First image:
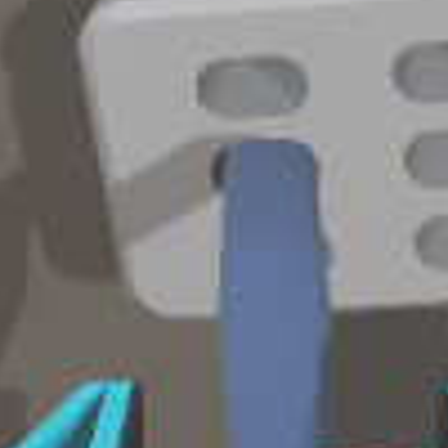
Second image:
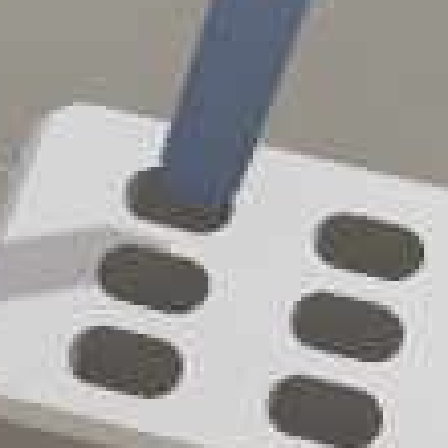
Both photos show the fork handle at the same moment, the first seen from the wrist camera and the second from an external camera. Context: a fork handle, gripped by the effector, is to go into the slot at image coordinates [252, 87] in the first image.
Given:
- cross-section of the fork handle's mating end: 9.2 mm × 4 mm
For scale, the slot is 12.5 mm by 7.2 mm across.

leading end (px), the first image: (269, 149)
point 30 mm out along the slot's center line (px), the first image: (208, 225)
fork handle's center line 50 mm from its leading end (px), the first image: (274, 319)
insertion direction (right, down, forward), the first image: [0.11, -0.34, 0.93]
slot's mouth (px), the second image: (179, 200)
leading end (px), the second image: (192, 196)
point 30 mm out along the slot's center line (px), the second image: (180, 40)
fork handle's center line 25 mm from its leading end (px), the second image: (247, 36)
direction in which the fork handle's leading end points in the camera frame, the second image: [-0.24, 0.62, 0.75]
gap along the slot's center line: 7.8 mm
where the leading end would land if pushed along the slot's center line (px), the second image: (191, 233)
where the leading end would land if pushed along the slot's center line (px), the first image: (278, 116)
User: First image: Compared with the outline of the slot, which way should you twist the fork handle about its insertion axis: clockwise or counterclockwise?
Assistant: Twist it counterclockwise.
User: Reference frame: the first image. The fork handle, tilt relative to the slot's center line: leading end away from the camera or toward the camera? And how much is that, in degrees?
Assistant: away, 14°
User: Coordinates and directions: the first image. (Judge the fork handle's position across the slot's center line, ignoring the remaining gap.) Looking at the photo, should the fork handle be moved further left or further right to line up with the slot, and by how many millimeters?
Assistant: Further left, 3.7 mm
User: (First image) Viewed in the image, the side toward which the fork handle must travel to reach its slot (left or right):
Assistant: Left
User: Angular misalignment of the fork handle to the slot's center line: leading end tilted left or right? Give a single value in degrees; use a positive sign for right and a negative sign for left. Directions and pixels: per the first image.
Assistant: -4
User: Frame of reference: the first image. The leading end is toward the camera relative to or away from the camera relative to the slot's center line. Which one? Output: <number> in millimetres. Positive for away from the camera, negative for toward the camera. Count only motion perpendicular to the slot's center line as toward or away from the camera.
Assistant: 2.4
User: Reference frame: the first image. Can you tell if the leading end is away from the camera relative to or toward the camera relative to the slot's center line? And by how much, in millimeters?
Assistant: away, 2.4 mm
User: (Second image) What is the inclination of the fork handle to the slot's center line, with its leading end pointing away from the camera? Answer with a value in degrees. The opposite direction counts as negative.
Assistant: -8
